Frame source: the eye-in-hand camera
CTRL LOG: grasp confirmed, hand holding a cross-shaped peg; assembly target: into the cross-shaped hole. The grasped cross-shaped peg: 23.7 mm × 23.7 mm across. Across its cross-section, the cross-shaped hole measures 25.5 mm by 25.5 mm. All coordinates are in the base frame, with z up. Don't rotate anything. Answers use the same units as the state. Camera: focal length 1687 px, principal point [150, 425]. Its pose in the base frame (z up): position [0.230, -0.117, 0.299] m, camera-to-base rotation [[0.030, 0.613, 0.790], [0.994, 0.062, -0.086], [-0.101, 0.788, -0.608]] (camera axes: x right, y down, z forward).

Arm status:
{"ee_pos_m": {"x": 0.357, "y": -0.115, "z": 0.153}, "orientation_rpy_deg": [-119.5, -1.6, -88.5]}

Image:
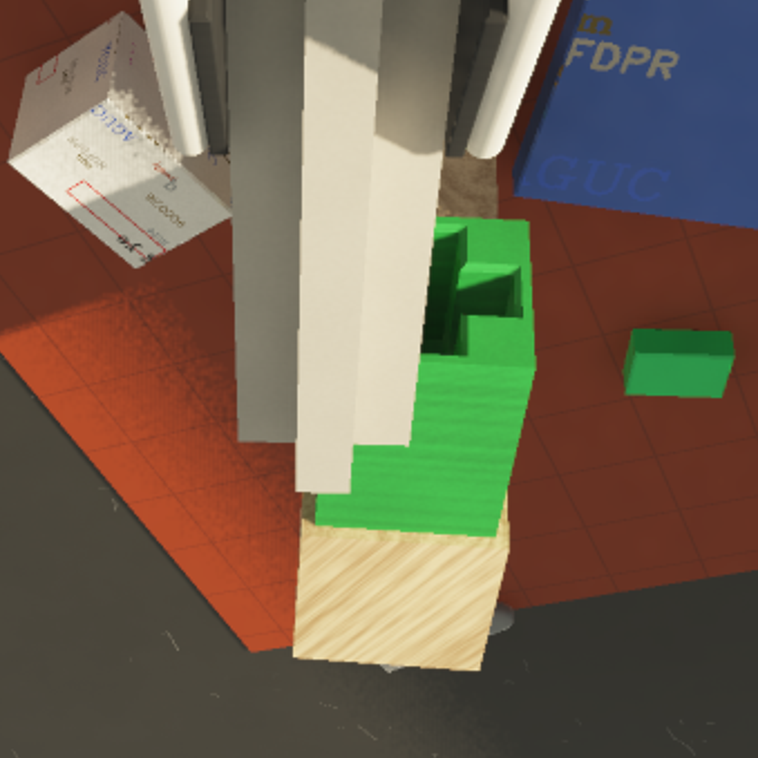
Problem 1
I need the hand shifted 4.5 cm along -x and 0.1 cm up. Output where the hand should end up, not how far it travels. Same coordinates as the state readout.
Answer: {"x": 0.312, "y": -0.115, "z": 0.154}
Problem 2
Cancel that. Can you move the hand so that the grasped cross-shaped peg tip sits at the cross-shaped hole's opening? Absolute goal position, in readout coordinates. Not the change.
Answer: {"x": 0.362, "y": -0.099, "z": 0.121}
